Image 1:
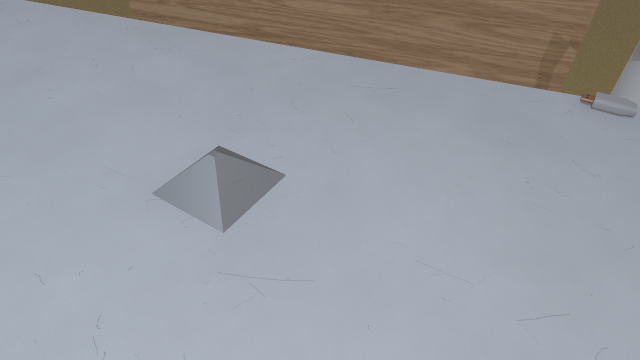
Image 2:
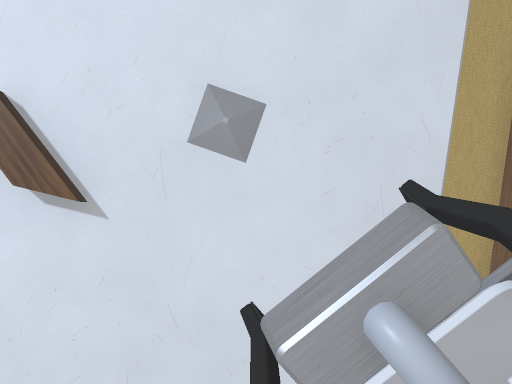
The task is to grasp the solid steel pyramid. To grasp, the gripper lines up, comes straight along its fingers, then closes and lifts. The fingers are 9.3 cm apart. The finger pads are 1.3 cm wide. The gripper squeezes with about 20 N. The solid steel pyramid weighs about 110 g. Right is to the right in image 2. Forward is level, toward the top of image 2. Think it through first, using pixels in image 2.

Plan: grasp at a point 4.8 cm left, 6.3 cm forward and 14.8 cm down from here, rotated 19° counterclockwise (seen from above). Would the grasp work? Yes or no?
Open fingertips: (206, 204) and (277, 96)
Their height above the table: 0.9 cm
Way in: clear.
Between the pads: nothing. They close 0.3 cm short of it.
Answer: No
